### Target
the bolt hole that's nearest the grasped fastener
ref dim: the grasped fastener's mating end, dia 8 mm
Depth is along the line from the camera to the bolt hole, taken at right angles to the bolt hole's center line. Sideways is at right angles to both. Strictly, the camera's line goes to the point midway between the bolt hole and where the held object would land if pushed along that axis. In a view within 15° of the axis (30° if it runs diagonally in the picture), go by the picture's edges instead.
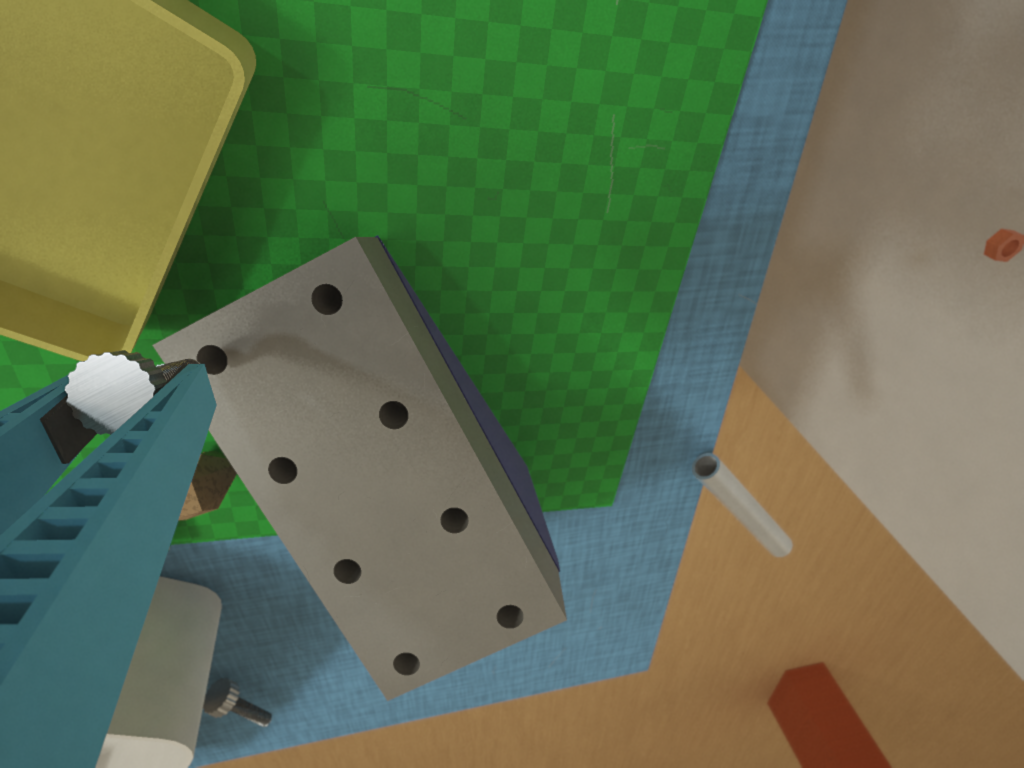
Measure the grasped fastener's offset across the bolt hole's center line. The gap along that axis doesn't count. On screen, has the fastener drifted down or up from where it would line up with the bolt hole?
Down
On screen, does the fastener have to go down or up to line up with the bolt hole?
Up
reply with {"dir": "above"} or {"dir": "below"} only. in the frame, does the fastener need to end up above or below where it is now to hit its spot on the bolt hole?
{"dir": "above"}
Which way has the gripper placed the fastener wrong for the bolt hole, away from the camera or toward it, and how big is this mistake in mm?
Away from the camera, 2.0 mm.
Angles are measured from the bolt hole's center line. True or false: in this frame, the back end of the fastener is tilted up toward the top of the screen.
True
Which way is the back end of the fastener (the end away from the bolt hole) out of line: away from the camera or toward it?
Toward it
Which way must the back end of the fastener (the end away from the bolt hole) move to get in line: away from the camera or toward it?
Away from the camera
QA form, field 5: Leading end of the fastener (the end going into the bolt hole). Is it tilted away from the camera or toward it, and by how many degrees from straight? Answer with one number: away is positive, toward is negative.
7°
